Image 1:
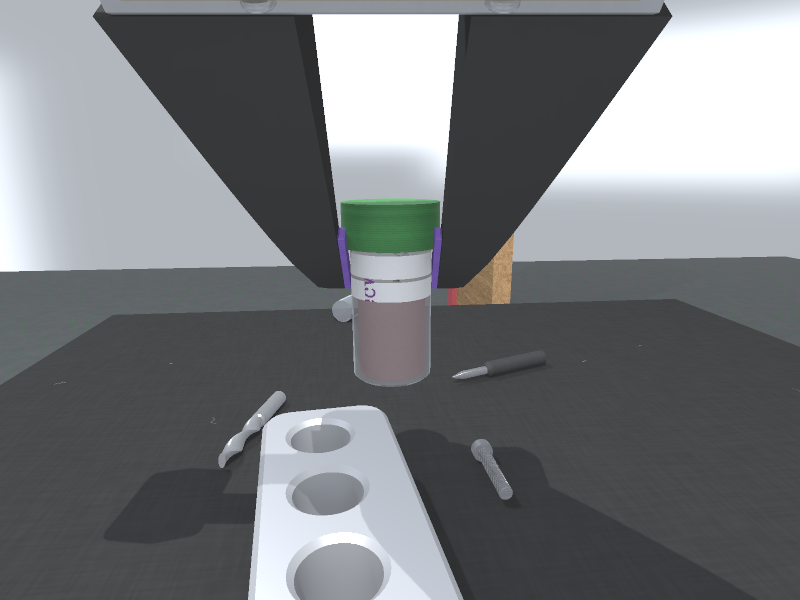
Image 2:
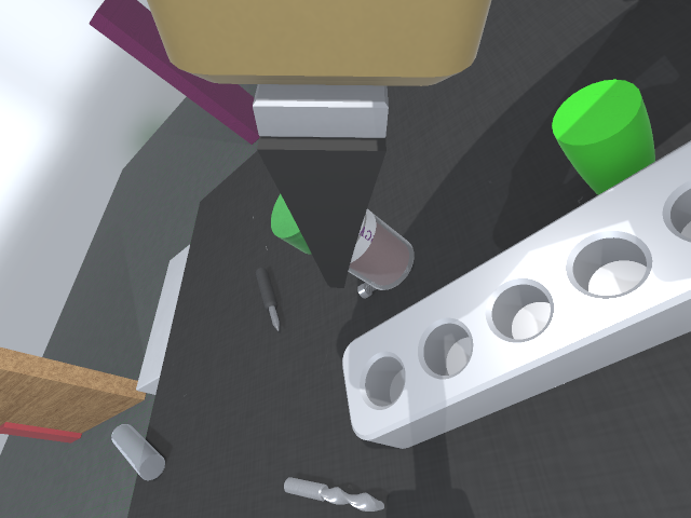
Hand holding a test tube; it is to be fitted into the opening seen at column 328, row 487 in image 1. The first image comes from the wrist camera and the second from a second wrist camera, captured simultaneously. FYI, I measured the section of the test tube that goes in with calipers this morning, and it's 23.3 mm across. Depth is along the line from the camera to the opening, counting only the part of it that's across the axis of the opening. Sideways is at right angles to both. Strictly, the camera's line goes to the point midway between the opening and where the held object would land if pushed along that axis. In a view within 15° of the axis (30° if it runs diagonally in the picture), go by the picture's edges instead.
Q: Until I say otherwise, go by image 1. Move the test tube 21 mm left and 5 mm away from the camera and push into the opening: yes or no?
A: Yes. It's already straight, so go ahead.
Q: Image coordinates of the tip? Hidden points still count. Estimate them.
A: (392, 372)
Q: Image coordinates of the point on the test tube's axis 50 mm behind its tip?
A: (390, 207)
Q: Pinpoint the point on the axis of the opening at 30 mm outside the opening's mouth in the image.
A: (324, 405)
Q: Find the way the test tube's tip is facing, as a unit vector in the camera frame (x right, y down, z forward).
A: [0.01, 0.97, 0.25]
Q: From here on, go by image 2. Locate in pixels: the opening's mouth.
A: (444, 347)
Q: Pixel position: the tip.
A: (391, 264)
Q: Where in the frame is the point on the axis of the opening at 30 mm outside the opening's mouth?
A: (405, 326)
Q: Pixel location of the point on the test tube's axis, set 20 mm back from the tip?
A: (360, 242)
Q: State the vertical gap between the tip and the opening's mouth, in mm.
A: 43 mm
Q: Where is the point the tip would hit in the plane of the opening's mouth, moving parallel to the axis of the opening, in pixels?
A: (444, 302)
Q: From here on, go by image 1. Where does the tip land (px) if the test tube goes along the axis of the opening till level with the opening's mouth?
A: (392, 493)
